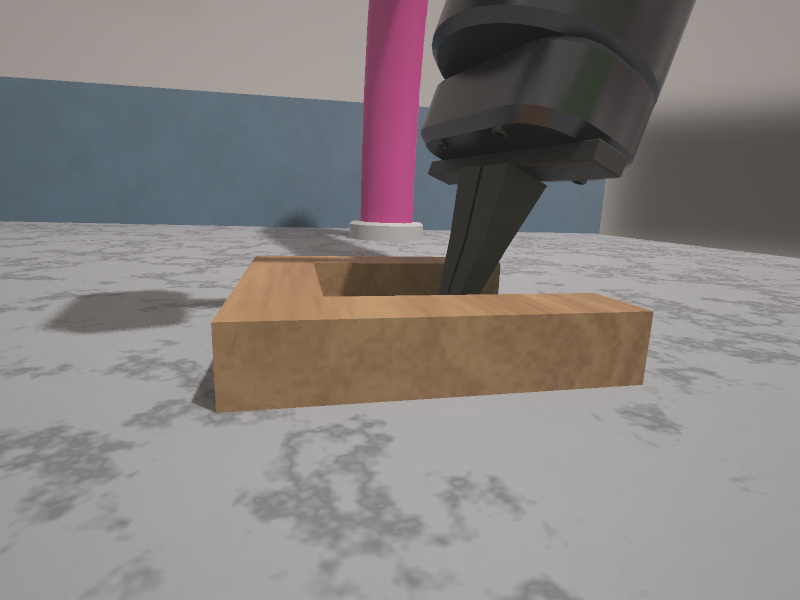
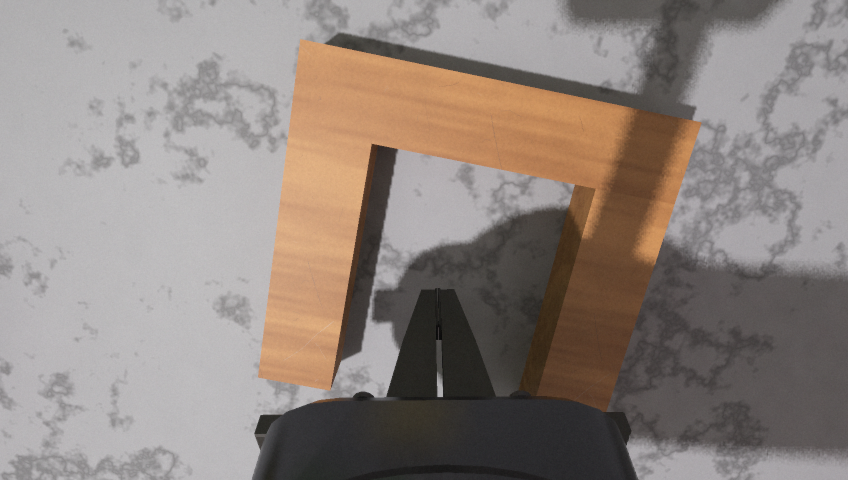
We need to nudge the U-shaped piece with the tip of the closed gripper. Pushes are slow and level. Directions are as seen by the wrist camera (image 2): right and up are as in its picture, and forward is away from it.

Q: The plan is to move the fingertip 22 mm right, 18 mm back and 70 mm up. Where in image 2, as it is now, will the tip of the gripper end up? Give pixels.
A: (513, 61)

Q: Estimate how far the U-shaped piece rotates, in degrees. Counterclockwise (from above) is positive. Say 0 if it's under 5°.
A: 0

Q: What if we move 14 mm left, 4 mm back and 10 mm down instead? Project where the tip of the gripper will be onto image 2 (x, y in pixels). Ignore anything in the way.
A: (392, 328)

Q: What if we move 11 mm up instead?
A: (437, 261)

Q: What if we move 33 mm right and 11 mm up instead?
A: (536, 261)

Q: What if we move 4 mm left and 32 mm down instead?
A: (425, 391)
